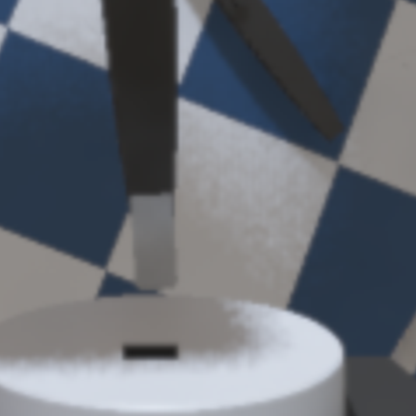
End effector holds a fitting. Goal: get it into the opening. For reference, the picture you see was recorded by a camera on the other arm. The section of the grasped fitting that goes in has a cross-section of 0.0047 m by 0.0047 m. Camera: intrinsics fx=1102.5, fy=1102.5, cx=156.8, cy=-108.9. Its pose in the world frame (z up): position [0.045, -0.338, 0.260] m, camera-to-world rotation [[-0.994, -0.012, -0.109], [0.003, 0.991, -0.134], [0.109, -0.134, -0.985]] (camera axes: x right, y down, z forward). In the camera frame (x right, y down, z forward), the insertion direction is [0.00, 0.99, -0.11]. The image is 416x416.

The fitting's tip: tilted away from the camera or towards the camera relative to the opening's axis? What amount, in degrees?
Away, 6 degrees
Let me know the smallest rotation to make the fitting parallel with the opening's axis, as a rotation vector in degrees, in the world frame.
[6, 0, -4]
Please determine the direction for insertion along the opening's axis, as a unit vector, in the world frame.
[0.00, 1.00, -0.03]
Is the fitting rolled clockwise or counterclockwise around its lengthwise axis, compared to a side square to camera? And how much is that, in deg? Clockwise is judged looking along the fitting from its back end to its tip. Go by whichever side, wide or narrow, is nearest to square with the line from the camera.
Can't tell exactly from this view: somewhere between 14 degrees clockwise and 26 degrees counterclockwise. I'd look again from closer, or from another side.
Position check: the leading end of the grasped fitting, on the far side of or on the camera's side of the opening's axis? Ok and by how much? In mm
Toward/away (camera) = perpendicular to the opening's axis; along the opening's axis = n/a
Far side, 18.1 mm
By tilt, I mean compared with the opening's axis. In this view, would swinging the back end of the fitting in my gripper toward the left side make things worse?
Yes
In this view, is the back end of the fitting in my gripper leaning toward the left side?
Yes
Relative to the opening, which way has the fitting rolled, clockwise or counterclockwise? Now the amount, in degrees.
Hard to tell from this view: probably between 18 degrees clockwise and 22 degrees counterclockwise. I'd look again from closer, or from another side.
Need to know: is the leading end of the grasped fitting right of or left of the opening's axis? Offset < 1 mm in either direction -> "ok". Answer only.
ok
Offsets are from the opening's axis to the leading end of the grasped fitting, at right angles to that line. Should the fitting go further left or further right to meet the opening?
left
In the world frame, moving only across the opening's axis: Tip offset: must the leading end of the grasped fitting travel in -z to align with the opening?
No
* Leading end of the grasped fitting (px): (156, 283)
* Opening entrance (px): (150, 352)
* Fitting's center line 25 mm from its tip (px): (143, 62)
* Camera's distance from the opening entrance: 11.5 cm
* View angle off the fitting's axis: 70 degrees
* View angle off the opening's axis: 73 degrees
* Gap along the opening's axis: 2.1 mm
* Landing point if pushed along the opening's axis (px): (156, 302)
